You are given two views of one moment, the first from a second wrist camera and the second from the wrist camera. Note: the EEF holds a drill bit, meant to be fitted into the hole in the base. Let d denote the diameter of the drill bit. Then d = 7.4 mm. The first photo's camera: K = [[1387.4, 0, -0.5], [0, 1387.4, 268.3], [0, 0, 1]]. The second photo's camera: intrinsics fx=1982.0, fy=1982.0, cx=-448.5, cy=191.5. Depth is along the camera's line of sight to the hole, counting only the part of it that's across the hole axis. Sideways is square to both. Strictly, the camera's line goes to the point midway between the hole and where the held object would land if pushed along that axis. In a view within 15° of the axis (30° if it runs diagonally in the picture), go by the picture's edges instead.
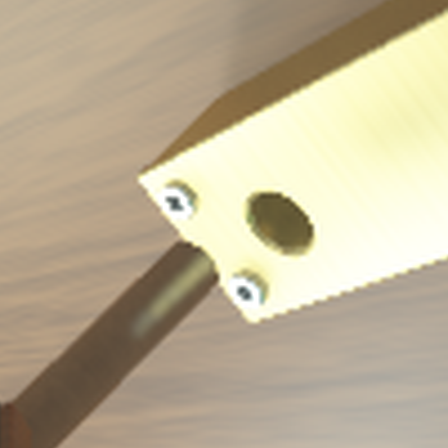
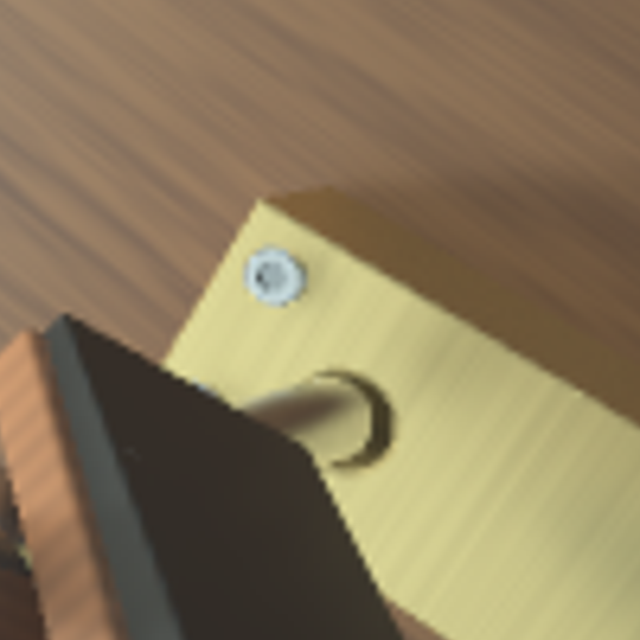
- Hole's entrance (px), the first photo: (279, 223)
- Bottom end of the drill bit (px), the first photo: (197, 261)
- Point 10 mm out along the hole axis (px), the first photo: (238, 268)
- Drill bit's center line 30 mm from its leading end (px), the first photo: (45, 414)
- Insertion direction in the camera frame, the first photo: [0.62, -0.59, 0.52]
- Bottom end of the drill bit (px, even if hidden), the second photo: (332, 417)
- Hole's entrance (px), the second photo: (342, 423)
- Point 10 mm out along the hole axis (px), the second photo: (307, 439)
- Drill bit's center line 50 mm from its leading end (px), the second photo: (84, 499)
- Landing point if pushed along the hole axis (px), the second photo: (387, 392)
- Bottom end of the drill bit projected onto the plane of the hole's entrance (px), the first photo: (265, 189)

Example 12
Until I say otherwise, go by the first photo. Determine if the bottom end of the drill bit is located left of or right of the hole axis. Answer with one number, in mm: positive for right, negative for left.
-4.3

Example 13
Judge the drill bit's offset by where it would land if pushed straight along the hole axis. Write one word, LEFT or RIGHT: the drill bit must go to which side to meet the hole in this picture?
RIGHT

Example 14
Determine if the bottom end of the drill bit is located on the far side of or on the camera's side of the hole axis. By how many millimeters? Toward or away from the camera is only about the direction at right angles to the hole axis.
Camera's side, 3.3 mm

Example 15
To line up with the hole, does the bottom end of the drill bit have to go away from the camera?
Yes

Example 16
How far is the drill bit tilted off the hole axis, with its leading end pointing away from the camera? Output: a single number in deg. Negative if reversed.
-2

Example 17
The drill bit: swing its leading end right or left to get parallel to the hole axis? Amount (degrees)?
Left, 2°

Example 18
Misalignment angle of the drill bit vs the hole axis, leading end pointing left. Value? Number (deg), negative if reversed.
-2
